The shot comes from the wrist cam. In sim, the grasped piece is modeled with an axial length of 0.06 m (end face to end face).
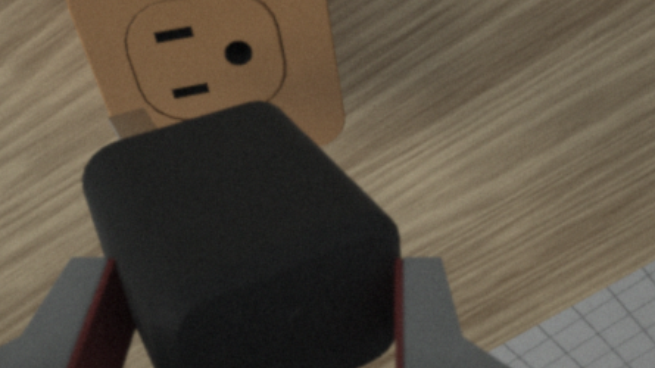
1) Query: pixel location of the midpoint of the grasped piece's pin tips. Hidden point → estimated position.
x=161, y=137
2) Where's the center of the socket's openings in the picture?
x=208, y=58
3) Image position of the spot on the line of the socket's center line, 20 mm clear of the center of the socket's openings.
x=212, y=113
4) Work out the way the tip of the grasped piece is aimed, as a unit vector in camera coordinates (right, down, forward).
[-0.52, -0.47, 0.72]
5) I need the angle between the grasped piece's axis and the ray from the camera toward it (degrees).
31°
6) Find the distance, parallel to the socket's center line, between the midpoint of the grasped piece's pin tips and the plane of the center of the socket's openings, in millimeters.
14.3 mm
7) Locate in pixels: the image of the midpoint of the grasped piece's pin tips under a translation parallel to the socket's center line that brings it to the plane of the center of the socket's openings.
x=162, y=97
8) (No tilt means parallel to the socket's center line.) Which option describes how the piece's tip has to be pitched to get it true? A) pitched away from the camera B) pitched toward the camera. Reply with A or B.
B
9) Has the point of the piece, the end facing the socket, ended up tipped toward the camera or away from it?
Away from it
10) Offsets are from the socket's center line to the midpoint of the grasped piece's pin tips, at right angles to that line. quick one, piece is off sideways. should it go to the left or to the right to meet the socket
to the right
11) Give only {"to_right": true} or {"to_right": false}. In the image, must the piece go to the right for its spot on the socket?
{"to_right": true}
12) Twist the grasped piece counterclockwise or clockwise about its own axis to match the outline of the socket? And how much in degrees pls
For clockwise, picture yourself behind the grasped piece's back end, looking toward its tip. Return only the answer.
Counterclockwise, 4°
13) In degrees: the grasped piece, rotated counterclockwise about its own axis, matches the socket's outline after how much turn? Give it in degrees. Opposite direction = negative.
4
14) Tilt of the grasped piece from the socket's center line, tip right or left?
Left
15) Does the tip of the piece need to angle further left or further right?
Further right
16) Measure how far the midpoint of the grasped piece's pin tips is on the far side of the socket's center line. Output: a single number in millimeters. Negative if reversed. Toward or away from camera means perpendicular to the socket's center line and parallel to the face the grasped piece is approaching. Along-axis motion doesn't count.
8.8
